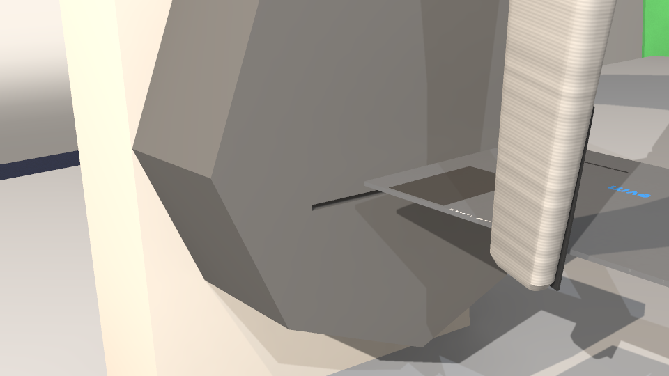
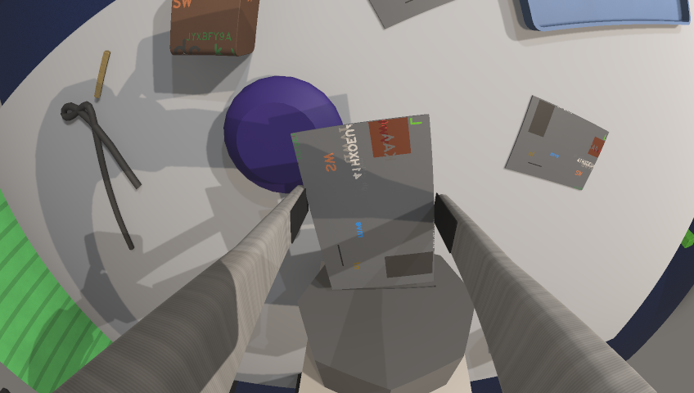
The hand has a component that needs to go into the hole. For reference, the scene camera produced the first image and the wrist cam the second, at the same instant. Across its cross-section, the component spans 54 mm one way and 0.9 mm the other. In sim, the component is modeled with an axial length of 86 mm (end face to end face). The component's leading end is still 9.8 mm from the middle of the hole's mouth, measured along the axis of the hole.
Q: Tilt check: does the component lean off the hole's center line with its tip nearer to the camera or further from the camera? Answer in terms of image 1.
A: nearer
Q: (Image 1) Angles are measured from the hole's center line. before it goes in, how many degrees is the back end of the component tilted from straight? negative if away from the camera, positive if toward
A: -8°
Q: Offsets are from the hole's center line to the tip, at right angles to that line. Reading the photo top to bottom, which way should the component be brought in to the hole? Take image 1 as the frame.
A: Toward the bottom
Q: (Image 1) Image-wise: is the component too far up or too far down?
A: Too far up
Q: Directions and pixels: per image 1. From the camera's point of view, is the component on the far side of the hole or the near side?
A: The far side
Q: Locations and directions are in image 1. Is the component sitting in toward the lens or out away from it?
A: out
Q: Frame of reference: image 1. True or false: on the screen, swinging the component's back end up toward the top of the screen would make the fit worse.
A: False
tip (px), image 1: [456, 159]
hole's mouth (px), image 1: [414, 184]
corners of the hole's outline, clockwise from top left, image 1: [315, 204], [499, 161], [499, 167], [316, 210]
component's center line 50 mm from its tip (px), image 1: [667, 217]
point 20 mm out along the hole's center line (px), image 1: [474, 201]
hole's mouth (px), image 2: [388, 288]
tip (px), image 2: [382, 286]
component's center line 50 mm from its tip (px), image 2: [371, 204]
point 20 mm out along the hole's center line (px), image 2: [390, 263]
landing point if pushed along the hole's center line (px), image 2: [382, 297]
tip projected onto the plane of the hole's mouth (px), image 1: [427, 153]
